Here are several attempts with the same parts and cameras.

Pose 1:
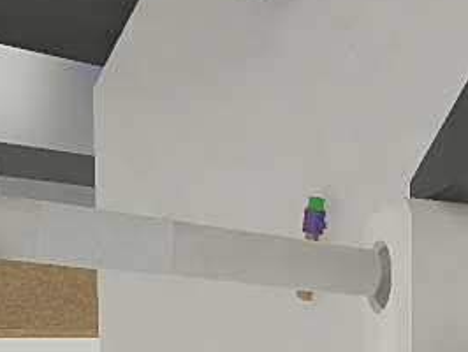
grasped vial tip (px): (372, 273)
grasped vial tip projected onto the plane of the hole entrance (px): (375, 273)

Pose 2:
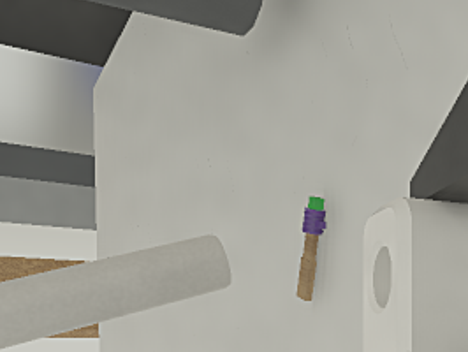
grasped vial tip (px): (222, 260)
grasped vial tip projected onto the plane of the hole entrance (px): (385, 268)
